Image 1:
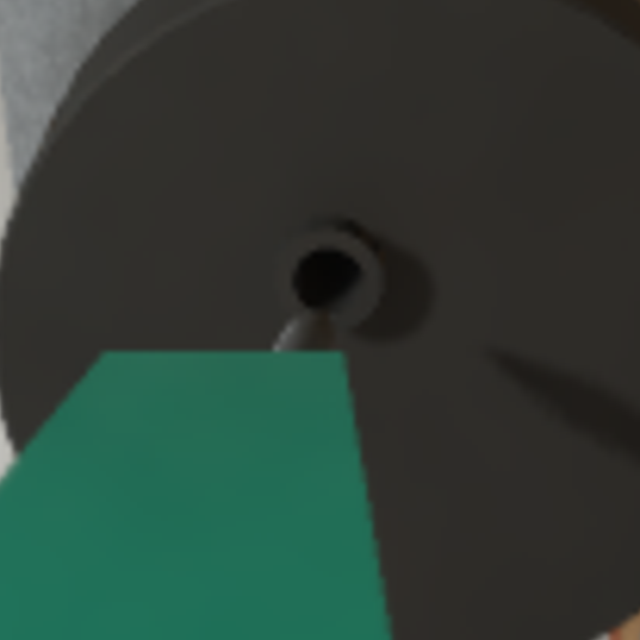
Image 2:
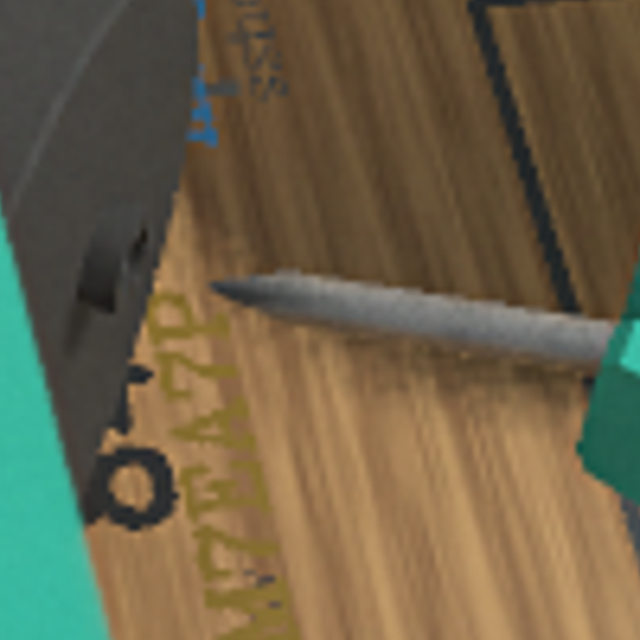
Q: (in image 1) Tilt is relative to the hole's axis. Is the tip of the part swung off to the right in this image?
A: Yes.
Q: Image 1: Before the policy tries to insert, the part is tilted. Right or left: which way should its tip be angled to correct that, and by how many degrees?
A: Left, 10 degrees
